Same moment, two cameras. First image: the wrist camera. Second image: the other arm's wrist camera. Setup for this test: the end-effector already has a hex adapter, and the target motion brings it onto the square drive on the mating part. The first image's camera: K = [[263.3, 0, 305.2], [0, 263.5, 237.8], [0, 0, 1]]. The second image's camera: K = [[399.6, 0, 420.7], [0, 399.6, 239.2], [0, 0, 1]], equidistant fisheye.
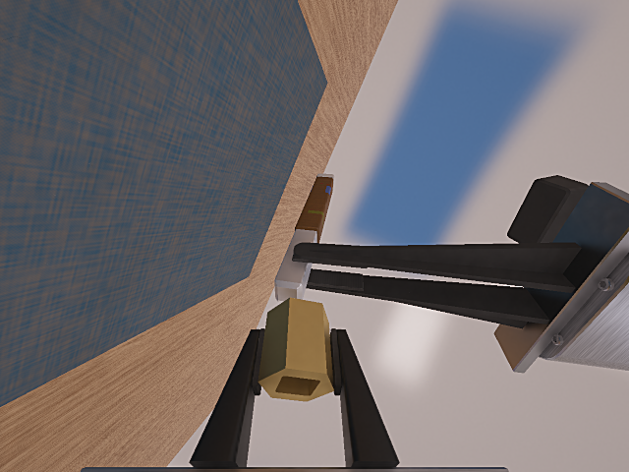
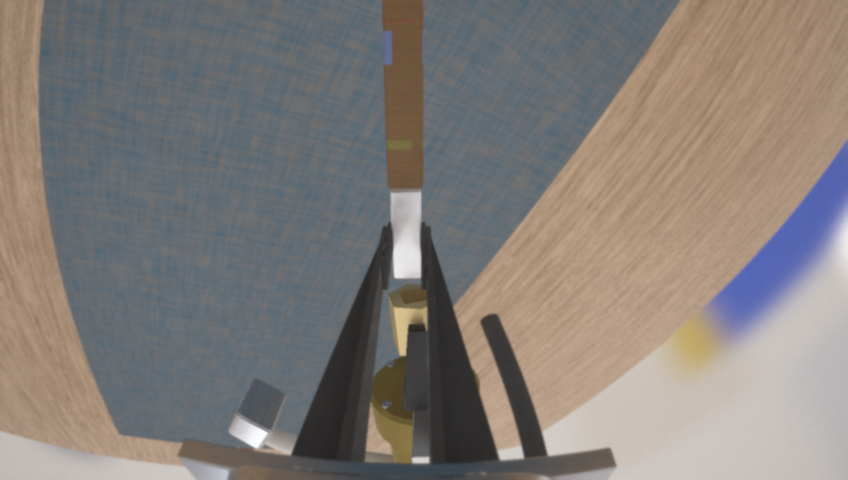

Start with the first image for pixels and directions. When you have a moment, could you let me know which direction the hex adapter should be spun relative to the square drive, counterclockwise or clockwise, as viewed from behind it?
Counterclockwise

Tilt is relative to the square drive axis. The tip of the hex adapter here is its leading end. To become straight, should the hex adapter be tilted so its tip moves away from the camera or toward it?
It should be tilted so its tip moves away from the camera.

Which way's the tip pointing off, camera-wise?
Toward the camera.

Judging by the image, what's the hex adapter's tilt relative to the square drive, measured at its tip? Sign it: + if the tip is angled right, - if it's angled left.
-11.5°

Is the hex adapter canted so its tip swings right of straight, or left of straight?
Left

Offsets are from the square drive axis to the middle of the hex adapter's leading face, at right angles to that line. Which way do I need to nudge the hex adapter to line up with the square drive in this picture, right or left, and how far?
Left, 8 mm

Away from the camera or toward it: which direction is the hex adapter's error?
Away from the camera.
